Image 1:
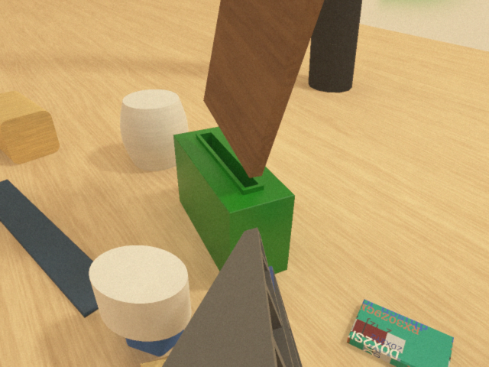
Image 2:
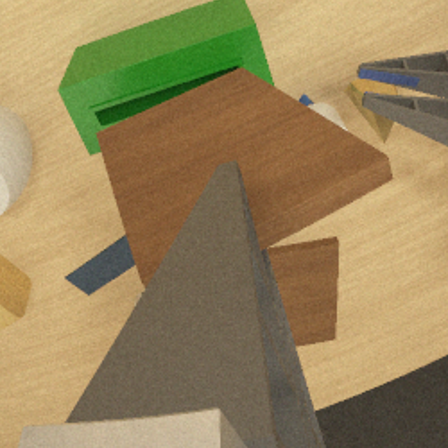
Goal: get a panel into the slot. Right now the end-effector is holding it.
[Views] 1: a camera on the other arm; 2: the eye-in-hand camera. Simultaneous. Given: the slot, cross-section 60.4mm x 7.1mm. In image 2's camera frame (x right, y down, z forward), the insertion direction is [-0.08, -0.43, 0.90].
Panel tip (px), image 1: (230, 135)
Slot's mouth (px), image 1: (226, 156)
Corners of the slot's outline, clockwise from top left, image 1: (199, 134), (211, 132), (258, 184), (245, 187)
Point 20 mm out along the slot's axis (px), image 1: (225, 120)
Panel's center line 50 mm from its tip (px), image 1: (253, 39)
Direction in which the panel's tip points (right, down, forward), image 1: [-0.22, 0.69, 0.69]
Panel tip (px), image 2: (172, 106)
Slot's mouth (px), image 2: (167, 96)
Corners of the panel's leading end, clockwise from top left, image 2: (95, 132), (241, 67), (247, 82), (102, 147)
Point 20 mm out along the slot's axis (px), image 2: (167, 120)
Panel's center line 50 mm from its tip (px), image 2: (211, 154)
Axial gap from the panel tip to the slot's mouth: 13.0 mm
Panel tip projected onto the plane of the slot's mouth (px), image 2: (172, 91)
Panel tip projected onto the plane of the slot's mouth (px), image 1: (230, 158)
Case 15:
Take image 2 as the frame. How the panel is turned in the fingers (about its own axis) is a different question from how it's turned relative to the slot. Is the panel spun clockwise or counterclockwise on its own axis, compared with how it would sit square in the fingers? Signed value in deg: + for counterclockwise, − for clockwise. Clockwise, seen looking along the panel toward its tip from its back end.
-1
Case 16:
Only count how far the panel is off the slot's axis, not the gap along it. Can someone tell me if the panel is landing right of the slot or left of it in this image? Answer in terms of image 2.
It's landing right of it.
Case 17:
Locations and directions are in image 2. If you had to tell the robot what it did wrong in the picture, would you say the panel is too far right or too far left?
I'd say it's too far right.
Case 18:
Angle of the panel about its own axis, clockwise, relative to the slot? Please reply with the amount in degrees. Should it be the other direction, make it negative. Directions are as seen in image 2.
-1
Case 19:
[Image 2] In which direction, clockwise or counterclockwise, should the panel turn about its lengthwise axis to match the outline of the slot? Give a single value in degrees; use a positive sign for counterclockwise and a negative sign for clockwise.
-1
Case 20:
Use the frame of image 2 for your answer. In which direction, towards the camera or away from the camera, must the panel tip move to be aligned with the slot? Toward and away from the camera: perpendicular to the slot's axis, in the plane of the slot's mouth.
Away
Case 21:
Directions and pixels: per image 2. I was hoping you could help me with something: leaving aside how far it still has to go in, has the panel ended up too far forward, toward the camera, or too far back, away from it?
forward
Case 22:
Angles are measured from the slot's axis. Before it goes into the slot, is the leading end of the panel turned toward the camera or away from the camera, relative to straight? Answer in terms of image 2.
away
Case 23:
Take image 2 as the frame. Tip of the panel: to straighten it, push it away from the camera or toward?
Toward
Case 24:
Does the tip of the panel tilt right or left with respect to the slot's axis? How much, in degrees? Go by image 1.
Left, 11°
